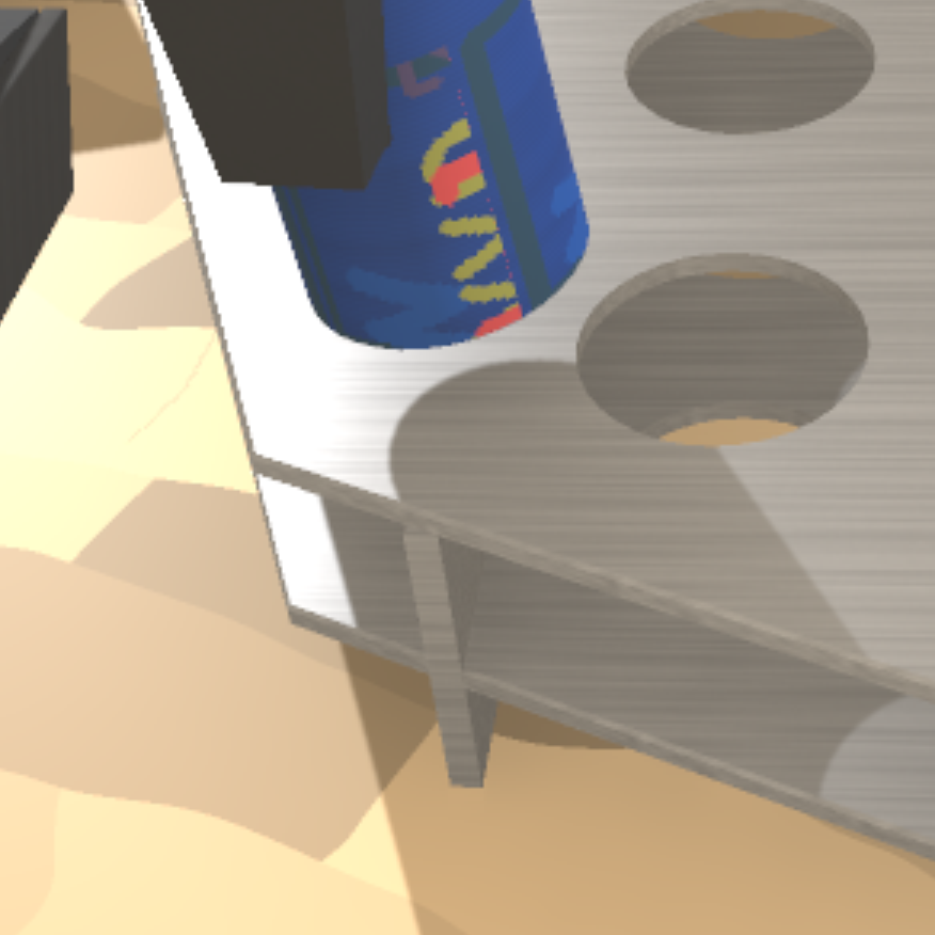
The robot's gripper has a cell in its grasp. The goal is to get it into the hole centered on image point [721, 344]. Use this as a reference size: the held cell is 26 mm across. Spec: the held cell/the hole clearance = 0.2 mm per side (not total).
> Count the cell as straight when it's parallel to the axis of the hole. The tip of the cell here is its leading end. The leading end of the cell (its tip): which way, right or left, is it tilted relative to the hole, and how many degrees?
Right, 6°
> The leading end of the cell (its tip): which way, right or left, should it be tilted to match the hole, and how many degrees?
Left, 6°
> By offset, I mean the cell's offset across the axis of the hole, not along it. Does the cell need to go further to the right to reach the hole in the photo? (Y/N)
Y
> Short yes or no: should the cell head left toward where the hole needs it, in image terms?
No
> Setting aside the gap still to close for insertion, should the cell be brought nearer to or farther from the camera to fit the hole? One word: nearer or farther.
nearer
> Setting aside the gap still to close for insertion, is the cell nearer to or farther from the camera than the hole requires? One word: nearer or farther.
farther
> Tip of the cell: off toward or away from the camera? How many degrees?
Toward, 2°
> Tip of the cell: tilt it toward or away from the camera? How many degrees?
Away, 2°
